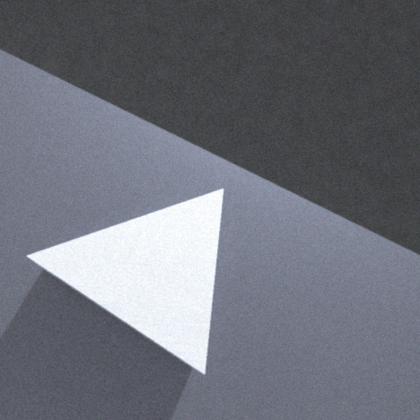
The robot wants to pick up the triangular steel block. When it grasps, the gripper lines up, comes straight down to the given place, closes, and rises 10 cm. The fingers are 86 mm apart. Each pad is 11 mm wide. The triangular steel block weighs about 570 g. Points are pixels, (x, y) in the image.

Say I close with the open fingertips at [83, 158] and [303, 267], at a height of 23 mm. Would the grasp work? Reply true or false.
false
